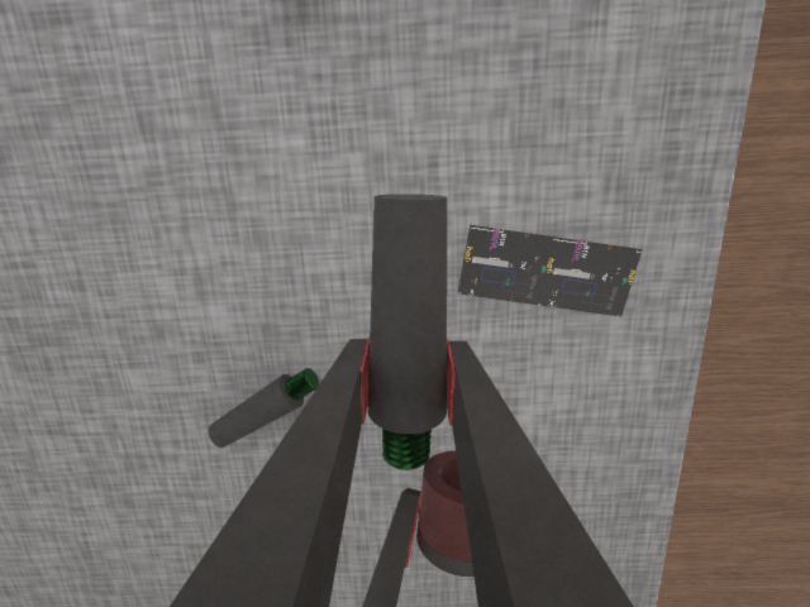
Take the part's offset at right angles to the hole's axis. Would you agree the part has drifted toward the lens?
No
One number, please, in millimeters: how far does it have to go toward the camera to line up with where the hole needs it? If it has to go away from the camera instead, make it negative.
+1.6 mm
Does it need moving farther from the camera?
No.
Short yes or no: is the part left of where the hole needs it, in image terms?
Yes
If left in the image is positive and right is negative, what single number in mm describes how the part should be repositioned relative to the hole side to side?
-20.0 mm
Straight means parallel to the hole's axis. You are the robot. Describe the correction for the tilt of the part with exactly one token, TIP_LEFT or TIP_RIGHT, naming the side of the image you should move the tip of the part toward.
TIP_LEFT
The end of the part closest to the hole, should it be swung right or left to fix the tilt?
It should be swung left.
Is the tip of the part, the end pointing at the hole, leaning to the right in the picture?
Yes
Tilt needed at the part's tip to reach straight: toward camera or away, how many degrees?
Toward, 9°
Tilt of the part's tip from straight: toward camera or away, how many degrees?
Away, 9°
